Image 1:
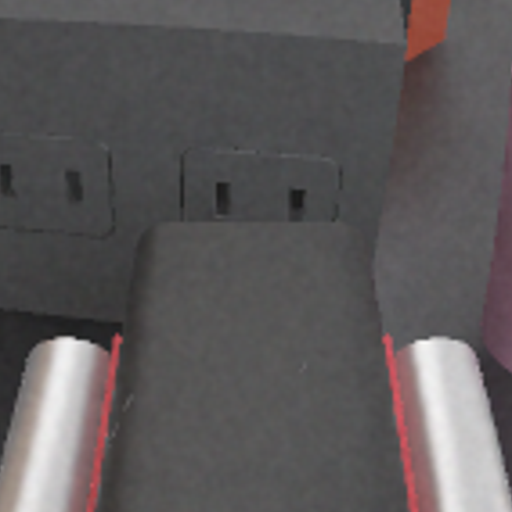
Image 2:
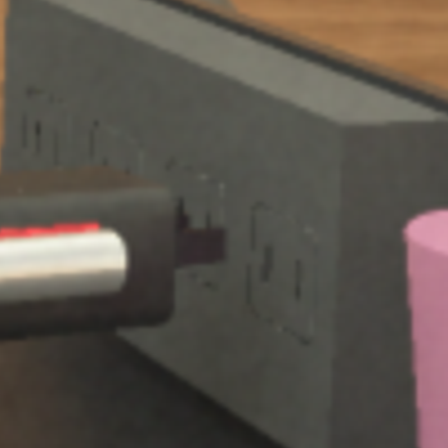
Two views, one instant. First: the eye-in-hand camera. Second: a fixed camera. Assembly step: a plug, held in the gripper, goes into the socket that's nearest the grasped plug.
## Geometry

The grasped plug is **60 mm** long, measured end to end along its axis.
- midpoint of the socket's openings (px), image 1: [258, 204]
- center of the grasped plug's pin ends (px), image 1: [252, 225]
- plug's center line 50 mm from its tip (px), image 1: [252, 505]
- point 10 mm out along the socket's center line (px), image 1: [253, 240]
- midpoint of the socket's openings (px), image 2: [282, 272]
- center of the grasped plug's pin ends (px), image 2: [207, 237]
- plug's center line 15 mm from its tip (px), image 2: [135, 243]
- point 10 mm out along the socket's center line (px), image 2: [233, 275]
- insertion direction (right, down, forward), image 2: [0.93, 0.00, 0.38]
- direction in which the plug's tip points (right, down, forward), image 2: [0.89, -0.01, 0.46]
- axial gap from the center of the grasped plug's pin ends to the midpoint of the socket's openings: 16 mm
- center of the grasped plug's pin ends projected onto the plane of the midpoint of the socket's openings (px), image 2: [283, 232]
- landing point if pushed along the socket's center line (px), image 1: [260, 167]
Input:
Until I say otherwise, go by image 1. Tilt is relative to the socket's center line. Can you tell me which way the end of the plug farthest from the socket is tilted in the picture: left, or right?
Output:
Right
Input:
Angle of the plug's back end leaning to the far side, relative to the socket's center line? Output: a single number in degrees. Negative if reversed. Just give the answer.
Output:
-1
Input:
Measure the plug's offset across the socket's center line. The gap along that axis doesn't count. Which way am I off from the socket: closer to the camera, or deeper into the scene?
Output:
Closer to the camera.
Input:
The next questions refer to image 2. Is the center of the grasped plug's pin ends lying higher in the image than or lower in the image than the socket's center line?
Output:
higher
